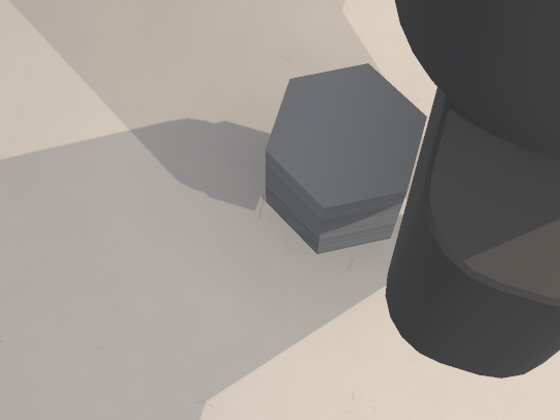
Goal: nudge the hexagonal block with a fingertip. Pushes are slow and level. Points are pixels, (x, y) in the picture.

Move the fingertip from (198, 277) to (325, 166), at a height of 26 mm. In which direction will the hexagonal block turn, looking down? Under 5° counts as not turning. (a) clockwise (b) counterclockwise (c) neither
c
